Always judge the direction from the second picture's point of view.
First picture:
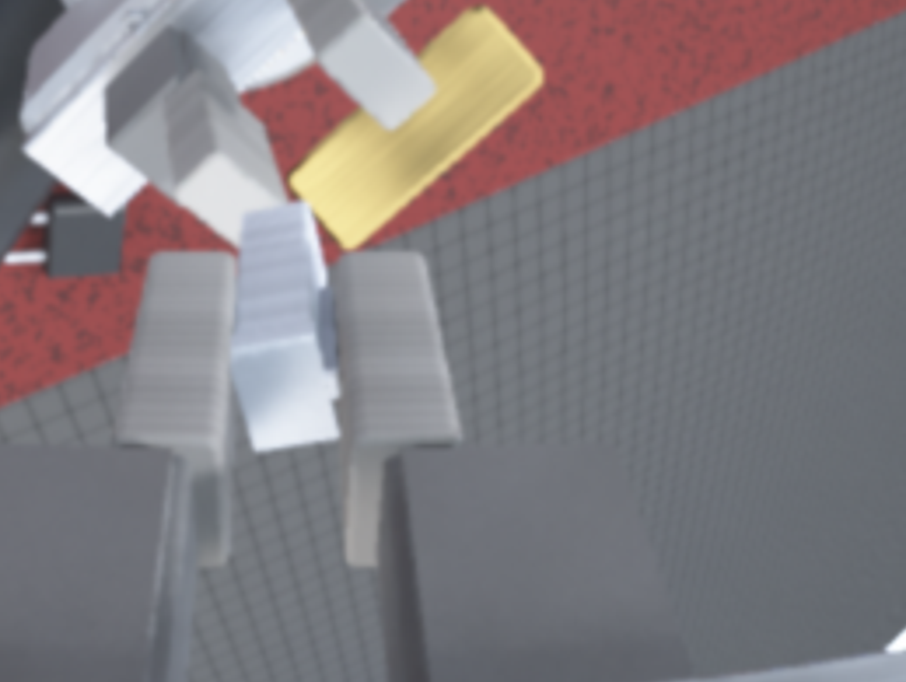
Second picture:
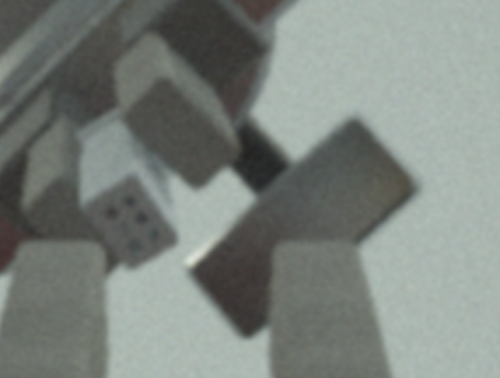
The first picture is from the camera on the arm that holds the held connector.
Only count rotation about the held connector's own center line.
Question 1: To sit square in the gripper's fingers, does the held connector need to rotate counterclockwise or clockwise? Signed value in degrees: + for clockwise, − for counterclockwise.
-12.1
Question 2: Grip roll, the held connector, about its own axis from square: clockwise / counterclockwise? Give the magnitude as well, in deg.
clockwise, 12.1°
